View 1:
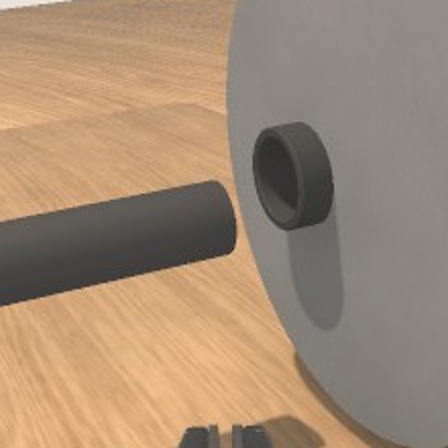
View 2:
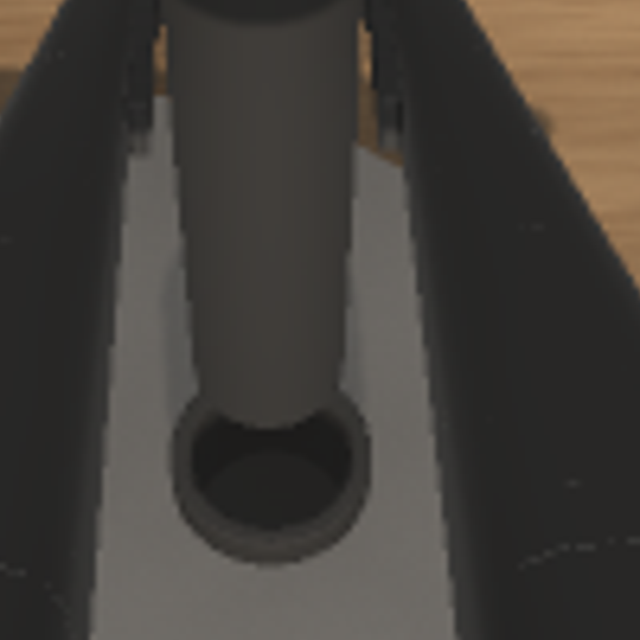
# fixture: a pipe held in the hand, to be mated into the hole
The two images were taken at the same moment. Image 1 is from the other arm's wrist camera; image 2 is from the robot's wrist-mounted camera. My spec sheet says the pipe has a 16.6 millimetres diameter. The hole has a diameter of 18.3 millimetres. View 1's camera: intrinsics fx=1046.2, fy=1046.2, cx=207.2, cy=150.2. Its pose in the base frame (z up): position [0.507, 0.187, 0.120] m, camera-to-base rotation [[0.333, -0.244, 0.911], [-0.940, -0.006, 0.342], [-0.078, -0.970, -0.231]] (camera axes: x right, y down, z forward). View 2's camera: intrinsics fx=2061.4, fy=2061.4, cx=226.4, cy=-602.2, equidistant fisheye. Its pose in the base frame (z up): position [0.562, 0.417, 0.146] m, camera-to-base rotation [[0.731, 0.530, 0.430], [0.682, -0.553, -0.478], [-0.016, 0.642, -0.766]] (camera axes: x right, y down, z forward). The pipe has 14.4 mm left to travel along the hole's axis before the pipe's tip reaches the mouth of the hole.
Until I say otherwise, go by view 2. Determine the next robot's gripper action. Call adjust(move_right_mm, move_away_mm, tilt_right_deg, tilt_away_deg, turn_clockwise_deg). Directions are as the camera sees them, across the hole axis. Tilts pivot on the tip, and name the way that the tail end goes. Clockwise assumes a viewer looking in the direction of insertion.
adjust(0.1, -5.9, 0, 0, 0)
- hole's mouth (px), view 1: (275, 179)
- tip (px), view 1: (219, 217)
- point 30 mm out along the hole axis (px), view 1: (150, 204)
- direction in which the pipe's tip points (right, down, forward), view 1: [0.90, -0.17, 0.39]
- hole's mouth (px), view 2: (270, 453)
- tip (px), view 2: (268, 360)
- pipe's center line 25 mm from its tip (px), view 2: (266, 263)
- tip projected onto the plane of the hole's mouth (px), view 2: (269, 407)
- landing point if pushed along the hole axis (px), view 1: (278, 205)
